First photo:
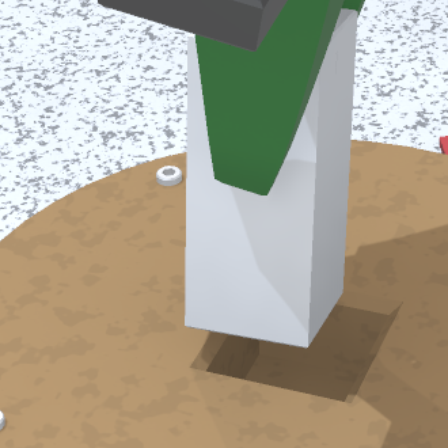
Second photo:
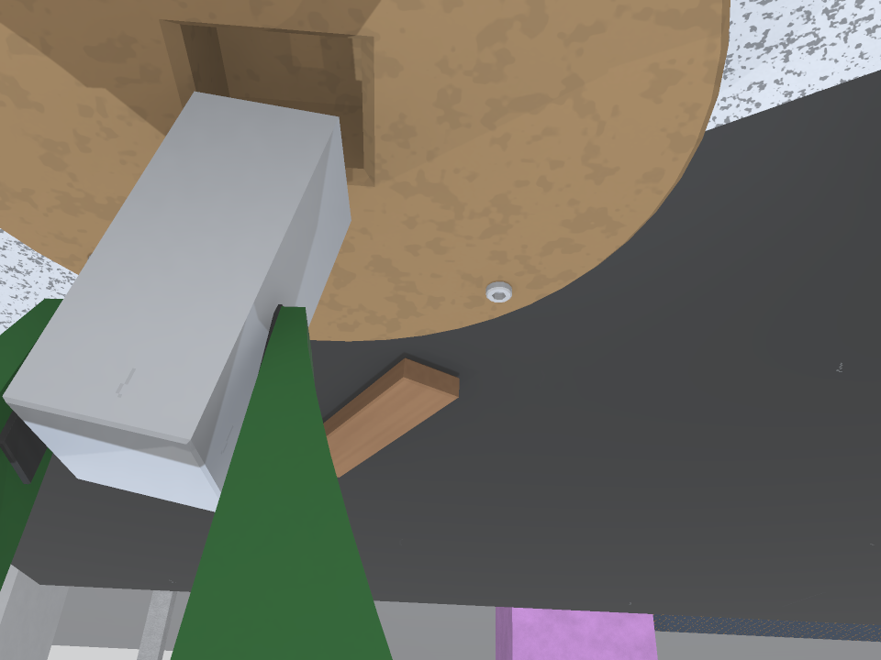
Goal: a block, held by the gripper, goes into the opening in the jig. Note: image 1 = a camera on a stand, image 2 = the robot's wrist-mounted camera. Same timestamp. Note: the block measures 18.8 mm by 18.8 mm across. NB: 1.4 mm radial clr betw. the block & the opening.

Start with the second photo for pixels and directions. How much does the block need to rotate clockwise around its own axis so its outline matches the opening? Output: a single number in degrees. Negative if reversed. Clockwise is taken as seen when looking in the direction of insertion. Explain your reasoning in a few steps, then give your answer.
Across its tip, its midline runs from [212, 145] to [346, 170]
Matched to the opening, that would run from [211, 143] to [346, 173]
So it's rolled about 3° counterclockwise
=> 3
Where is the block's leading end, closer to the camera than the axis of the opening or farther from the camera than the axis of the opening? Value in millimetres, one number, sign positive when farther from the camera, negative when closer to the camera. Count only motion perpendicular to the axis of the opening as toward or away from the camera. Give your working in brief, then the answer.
The second photo: tip at [278, 158], opening at [278, 112]
The first photo: tip at [265, 311], opening at [298, 334]
Let g be the gap along the axis, d the offset away from the second photo's camera, and s the offset to the right in the second photo
s ≈ 1.3 mm
In the second photo it looks 5.8 mm out along the axis: 0.68 g + 0.74 d - 0.01 s = 5.8
In the first photo it looks -4.9 mm across the axis (right is positive): -0.81 d - 0.58 s = -4.9
Solving: g = 3.0 mm, d = 5.1 mm
=> 5.1
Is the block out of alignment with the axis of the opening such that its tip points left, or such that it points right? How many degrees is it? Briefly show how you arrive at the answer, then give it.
Tip at [278, 158]
30 mm back along its center line: [187, 341]
If it were straight, that would be at [237, 347]
The difference has a component of 51.0 px left
At about 9.25 px/mm, that's 51.0 / 9.25 = 5.5 mm
Its back end leans asin(5.5 / 30) = 11° that way, so its tip points right
=> 11 deg right
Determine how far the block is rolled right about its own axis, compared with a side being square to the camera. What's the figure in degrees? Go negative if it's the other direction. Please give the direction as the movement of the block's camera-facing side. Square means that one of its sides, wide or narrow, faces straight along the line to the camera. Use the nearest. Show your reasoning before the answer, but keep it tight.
Across its tip, its midline runs from [212, 145] to [346, 170]
Square to the camera, that would run from [212, 122] to [341, 191]
So it's rolled about 27° left
=> -27
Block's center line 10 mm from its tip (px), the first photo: [267, 250]
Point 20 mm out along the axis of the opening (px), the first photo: [295, 225]
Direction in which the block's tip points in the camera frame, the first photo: [-0.01, 0.90, 0.44]
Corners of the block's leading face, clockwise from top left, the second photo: [195, 89], [339, 114], [352, 218], [227, 194]
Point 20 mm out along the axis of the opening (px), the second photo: [251, 228]
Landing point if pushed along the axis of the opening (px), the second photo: [282, 142]
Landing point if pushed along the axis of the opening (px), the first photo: [265, 327]
